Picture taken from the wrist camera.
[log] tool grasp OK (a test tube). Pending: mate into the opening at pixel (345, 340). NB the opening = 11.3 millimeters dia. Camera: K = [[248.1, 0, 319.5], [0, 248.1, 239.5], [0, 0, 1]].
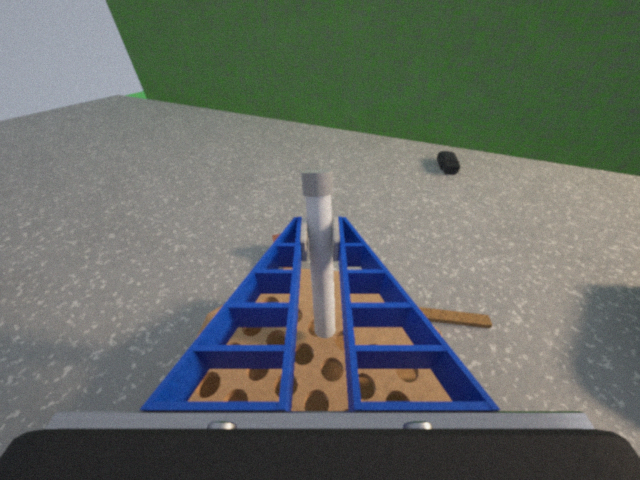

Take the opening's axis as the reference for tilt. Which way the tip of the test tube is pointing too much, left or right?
It points too much to the right.
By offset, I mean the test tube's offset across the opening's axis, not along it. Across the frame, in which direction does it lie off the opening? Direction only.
left
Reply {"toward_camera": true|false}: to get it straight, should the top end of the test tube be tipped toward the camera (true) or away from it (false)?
{"toward_camera": true}
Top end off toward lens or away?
away
